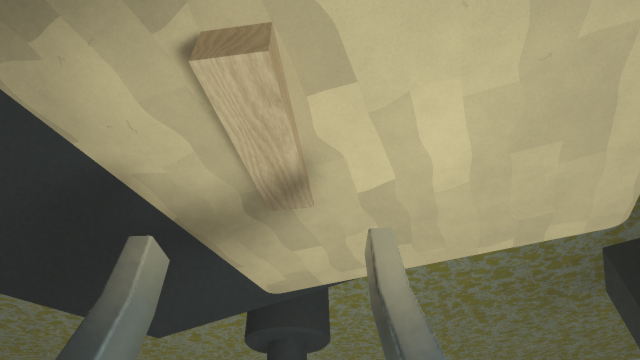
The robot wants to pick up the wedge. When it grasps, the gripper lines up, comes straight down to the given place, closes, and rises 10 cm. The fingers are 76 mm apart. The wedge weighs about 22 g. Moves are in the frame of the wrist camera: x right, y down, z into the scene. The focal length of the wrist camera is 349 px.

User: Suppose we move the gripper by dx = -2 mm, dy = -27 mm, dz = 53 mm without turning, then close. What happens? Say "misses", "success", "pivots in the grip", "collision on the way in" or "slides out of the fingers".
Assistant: success

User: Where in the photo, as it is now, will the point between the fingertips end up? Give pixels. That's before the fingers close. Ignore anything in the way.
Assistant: (276, 174)

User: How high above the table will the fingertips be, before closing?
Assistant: 7 mm

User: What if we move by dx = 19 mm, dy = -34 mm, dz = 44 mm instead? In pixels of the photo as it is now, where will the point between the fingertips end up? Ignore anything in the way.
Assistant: (316, 160)

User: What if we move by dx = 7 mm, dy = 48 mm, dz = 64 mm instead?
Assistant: (295, 311)

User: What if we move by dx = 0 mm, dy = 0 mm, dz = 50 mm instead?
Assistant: (279, 227)

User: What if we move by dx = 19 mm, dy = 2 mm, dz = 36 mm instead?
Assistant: (316, 234)
